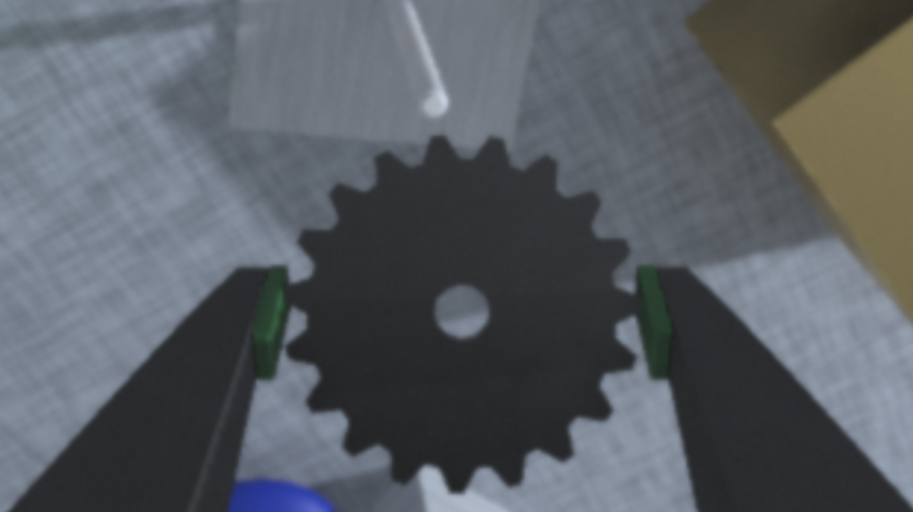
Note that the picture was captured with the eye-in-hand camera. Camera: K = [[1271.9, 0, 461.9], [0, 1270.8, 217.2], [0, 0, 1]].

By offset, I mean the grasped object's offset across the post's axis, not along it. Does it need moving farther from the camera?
Yes.
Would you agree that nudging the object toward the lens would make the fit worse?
Yes
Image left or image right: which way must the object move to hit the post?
Image right
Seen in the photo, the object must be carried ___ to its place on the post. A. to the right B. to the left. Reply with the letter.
A
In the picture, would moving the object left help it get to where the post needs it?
No
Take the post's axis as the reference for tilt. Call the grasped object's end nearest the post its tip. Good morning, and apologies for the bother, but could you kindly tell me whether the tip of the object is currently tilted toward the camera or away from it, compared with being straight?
Away
